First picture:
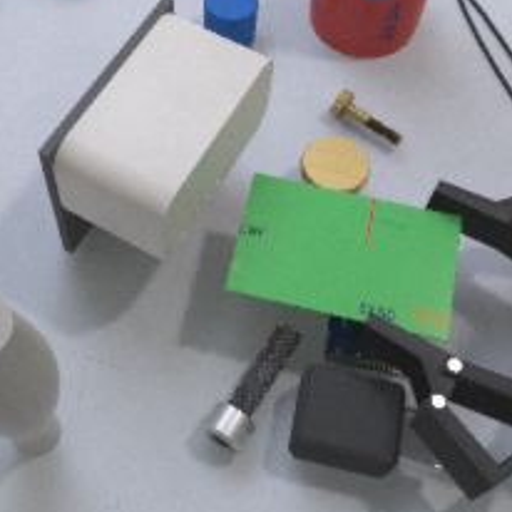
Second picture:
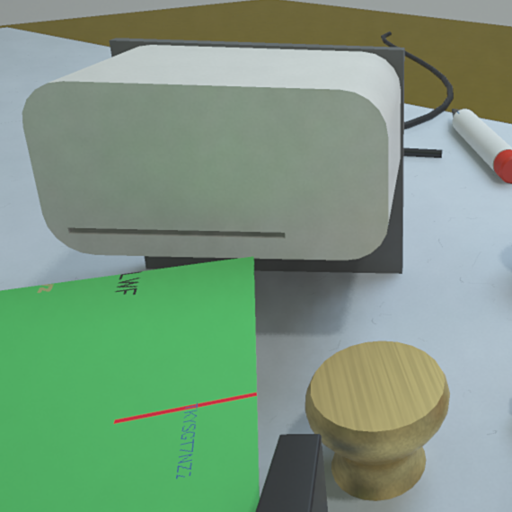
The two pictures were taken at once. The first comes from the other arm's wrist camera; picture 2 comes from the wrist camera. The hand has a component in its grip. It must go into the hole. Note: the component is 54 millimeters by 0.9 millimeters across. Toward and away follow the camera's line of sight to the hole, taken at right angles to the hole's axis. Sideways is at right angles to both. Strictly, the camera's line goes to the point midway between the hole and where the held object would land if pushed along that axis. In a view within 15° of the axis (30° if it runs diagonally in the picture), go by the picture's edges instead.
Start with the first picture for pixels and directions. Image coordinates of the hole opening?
(205, 200)

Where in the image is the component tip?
(240, 228)

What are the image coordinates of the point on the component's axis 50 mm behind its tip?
(363, 256)

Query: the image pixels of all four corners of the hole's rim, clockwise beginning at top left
(237, 151), (237, 154), (171, 252), (171, 250)

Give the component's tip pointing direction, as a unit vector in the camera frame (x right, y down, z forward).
[-0.97, -0.22, 0.11]

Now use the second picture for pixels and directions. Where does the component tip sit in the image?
(131, 274)

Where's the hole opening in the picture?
(177, 233)

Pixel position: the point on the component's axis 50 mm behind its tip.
(80, 429)

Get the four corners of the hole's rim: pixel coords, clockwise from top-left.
(70, 227), (282, 232), (282, 238), (71, 233)

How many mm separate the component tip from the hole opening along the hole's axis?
18.2 mm

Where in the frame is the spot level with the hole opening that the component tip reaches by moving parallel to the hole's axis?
(163, 237)

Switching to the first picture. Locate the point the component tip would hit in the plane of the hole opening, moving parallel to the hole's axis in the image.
(200, 208)

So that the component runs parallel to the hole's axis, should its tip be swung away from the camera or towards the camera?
Away

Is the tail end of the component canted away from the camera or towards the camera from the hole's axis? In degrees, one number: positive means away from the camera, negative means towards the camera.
7

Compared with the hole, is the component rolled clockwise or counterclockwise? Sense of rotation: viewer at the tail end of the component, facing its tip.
Counterclockwise

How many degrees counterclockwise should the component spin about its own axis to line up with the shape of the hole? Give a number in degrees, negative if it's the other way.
-2

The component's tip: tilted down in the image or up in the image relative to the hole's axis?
Down

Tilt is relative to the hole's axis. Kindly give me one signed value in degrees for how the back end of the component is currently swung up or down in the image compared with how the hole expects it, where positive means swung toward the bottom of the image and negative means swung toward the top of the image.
-15°

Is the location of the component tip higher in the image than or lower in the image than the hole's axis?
Lower

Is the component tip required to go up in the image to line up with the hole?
Yes
